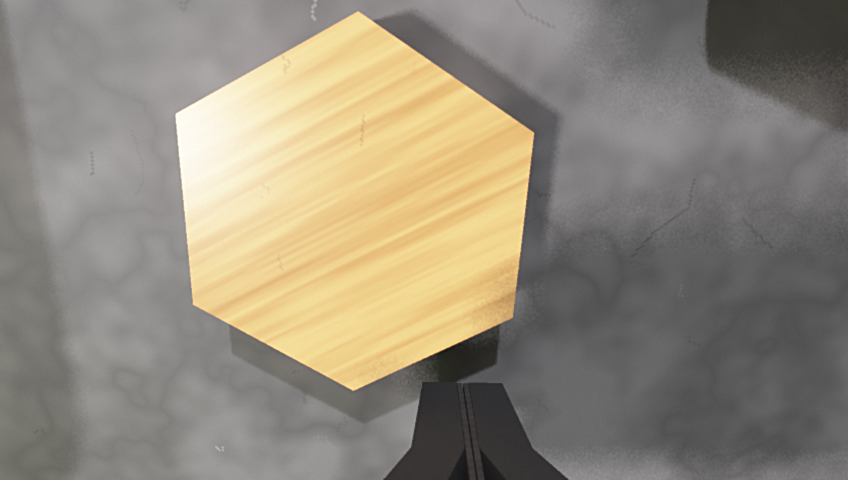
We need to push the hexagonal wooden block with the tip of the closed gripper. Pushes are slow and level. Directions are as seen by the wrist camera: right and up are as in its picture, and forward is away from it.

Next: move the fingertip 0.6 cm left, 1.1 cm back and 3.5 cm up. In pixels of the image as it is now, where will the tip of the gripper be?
(430, 223)

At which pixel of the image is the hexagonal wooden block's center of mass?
(360, 211)

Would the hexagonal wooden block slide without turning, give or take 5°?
No.
